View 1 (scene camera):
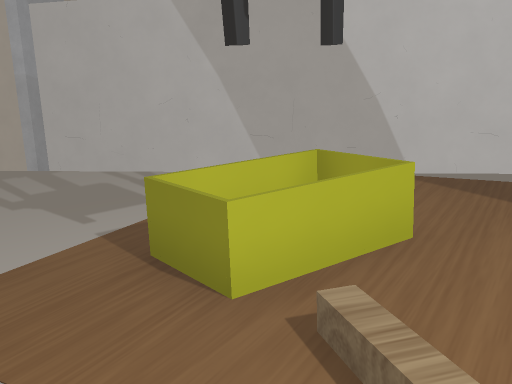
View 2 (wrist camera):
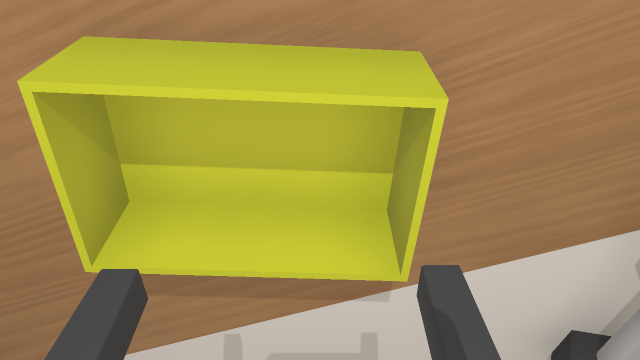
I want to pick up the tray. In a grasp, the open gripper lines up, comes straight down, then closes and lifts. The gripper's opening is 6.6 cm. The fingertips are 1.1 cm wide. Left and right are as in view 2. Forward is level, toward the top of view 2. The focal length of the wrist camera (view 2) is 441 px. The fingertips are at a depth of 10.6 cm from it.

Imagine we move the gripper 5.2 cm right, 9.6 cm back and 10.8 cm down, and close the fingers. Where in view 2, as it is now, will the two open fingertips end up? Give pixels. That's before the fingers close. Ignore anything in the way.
(336, 257) and (453, 256)

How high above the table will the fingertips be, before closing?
2.8 cm

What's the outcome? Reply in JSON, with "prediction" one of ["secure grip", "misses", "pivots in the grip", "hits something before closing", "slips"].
{"prediction": "misses"}

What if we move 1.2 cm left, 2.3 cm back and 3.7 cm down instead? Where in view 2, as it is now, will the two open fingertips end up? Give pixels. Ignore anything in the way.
(160, 249) and (355, 247)

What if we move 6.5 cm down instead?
(202, 148) and (384, 145)

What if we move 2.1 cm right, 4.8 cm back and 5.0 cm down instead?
(266, 272) and (432, 270)

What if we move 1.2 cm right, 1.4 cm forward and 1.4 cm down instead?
(199, 204) and (464, 201)
